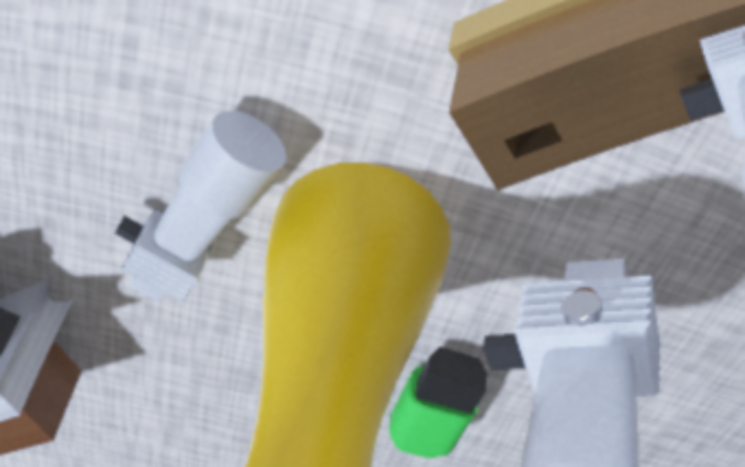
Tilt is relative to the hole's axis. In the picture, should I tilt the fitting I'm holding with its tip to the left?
Yes

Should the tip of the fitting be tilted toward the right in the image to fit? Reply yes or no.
no

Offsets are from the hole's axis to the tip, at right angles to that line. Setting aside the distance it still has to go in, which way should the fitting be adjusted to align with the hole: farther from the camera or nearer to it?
Nearer

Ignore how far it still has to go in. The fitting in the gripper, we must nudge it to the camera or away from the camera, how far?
To the camera, 5.7 mm.

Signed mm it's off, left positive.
-10.6 mm

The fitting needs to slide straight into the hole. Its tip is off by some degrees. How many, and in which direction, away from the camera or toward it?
2 degrees, toward the camera.

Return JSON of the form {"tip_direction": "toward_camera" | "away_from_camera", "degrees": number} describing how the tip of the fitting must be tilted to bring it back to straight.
{"tip_direction": "away_from_camera", "degrees": 2}

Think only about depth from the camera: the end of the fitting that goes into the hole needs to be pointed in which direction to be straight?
Away from the camera

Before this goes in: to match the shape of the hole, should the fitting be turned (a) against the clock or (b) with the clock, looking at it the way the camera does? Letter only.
a

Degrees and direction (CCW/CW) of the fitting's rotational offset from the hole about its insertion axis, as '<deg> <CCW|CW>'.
14 CW
